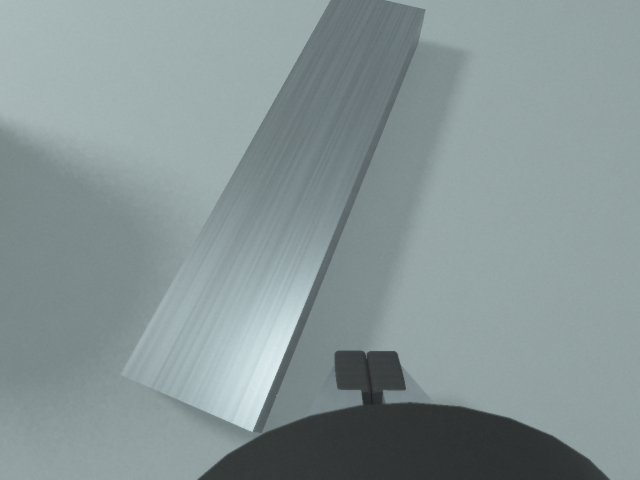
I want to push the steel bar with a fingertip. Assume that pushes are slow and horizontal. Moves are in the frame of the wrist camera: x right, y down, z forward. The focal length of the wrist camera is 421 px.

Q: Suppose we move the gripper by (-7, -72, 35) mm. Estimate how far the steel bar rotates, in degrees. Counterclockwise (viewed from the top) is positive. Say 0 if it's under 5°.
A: 0

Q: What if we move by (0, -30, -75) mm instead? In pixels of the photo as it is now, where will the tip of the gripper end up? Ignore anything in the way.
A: (446, 309)

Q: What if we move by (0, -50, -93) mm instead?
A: (548, 10)

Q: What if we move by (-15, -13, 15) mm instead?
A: (311, 315)

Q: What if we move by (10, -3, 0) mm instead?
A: (403, 362)
